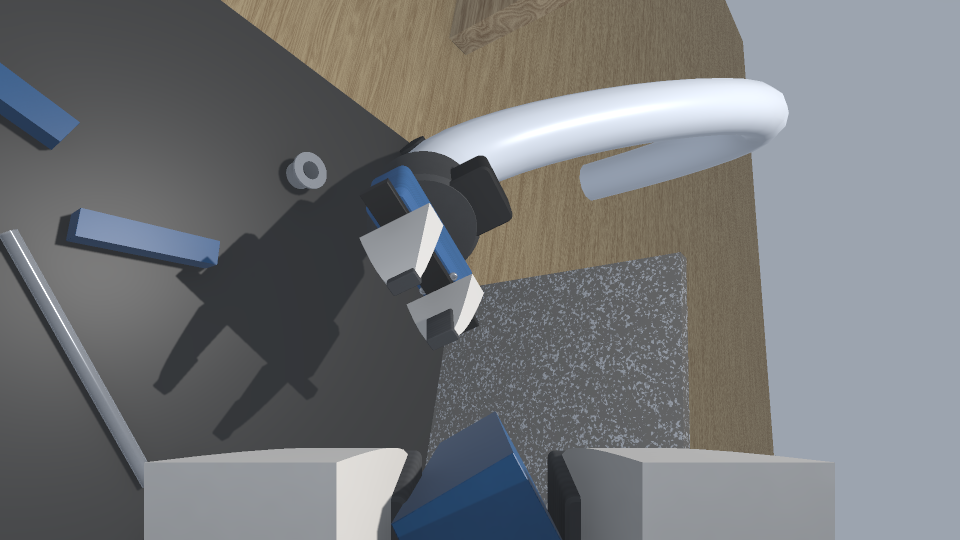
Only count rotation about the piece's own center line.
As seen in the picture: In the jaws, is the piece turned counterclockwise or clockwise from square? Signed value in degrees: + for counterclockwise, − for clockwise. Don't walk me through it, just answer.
+29

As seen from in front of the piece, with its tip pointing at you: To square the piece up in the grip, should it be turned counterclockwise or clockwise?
Counterclockwise
